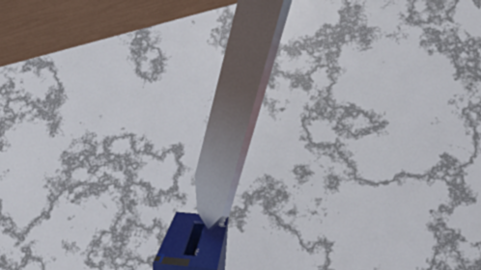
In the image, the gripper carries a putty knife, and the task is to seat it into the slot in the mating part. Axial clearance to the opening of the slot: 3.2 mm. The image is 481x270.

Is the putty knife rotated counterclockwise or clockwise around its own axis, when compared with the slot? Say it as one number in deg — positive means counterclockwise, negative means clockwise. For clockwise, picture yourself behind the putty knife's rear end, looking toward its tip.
28
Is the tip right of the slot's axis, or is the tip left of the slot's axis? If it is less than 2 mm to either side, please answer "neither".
Right
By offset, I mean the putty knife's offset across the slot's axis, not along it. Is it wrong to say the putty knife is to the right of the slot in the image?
No
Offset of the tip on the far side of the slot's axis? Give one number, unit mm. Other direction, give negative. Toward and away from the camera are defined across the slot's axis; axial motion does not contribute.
5
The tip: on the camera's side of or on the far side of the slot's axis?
Far side
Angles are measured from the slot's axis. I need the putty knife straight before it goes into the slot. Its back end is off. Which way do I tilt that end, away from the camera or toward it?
Away from the camera.
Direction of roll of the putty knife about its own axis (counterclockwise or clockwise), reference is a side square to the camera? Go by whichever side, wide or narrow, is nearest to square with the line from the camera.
Counterclockwise
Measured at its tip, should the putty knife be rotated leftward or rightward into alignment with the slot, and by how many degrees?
Rightward, 10°
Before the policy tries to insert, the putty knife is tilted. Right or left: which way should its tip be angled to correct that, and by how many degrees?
Right, 10 degrees
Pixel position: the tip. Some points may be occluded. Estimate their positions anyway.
[204, 220]
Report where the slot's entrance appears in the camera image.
[194, 237]
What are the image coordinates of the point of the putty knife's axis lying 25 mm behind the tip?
[226, 136]
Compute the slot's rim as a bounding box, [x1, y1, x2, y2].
[183, 221, 204, 255]
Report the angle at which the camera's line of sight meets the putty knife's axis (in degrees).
61
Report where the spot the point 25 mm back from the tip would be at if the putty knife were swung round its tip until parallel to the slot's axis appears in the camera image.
[208, 130]
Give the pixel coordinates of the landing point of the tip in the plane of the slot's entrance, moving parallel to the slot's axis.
[203, 230]
